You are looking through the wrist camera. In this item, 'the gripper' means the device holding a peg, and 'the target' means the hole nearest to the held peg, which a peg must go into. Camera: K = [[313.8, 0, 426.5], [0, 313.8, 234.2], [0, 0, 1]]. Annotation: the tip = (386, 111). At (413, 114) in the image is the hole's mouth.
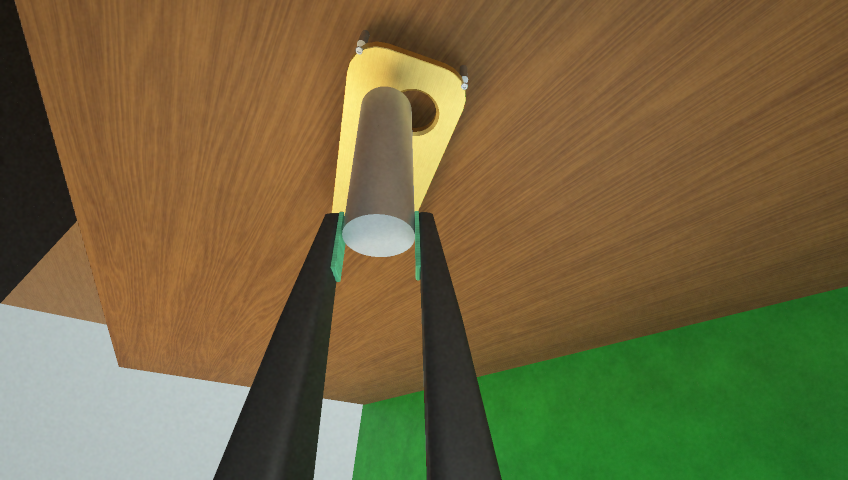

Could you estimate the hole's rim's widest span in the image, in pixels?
46 px
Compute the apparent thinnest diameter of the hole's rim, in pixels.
41 px
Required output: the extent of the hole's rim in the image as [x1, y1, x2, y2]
[390, 92, 436, 133]
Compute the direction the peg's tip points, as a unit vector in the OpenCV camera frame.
[-0.04, -0.80, 0.60]
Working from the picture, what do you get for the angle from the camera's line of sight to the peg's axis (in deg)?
32°
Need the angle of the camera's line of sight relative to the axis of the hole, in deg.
32°
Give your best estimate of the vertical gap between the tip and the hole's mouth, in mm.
19.0 mm
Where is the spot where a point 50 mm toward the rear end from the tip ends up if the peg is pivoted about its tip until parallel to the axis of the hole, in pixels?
(373, 170)
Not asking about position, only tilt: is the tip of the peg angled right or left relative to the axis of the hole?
Left
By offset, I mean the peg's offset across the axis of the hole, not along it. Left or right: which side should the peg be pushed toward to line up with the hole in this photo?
right
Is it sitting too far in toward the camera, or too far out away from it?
Too far in toward the camera
